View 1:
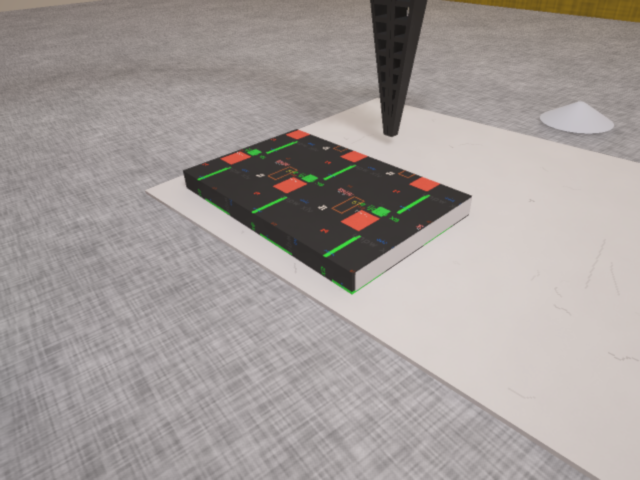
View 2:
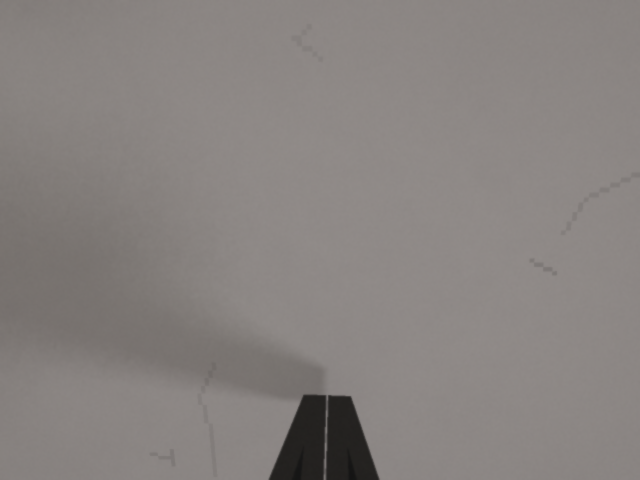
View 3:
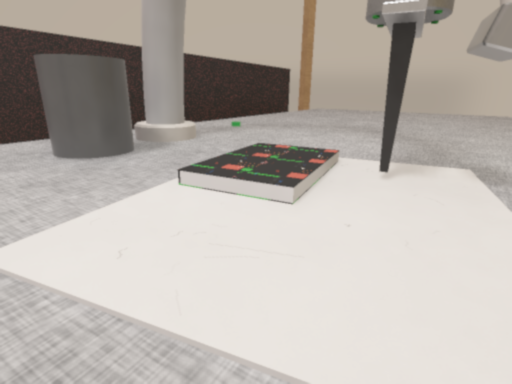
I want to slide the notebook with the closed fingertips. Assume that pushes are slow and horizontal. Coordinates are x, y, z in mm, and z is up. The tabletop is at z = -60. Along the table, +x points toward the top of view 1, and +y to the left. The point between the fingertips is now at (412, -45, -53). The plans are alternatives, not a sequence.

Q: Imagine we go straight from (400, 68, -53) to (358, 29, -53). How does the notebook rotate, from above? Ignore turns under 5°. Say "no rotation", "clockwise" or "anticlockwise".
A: no rotation

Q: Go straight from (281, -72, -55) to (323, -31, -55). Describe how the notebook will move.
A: It slides, and turns counterclockwise by about 5° (seen from above).

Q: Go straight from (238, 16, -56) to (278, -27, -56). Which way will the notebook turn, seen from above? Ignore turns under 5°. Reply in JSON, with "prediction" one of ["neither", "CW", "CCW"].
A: {"prediction": "CCW"}

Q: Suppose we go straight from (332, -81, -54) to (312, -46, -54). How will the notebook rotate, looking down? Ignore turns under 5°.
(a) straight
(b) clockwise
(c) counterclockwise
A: b

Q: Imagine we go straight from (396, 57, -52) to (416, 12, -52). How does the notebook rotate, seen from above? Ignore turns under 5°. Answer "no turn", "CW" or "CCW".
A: CW

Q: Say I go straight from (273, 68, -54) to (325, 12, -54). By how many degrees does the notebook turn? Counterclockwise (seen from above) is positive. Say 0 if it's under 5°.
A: 0
